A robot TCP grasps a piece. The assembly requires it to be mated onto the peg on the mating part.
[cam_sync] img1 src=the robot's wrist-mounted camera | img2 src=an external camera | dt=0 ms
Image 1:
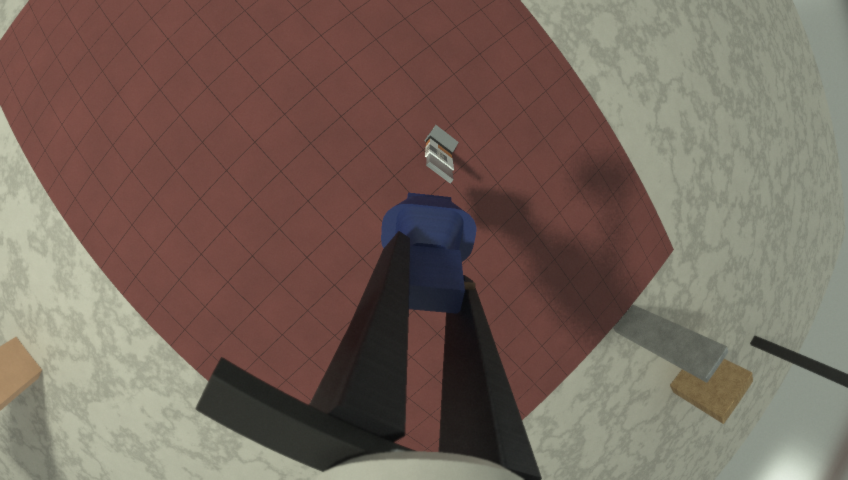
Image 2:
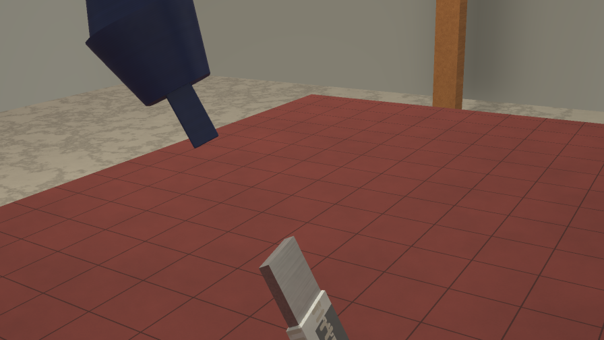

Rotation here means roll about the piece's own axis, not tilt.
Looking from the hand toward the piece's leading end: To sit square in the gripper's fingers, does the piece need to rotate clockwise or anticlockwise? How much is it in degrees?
31.5° clockwise
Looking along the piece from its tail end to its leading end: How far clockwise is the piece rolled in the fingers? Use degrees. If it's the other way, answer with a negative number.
-31.5
